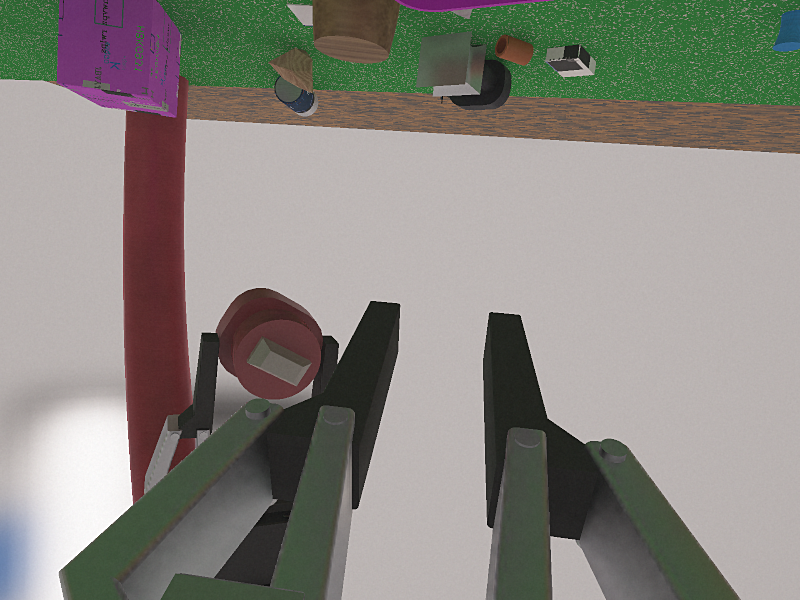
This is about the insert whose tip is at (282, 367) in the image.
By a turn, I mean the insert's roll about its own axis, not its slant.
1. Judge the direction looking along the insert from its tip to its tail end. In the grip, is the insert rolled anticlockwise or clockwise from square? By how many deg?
Clockwise, 26°
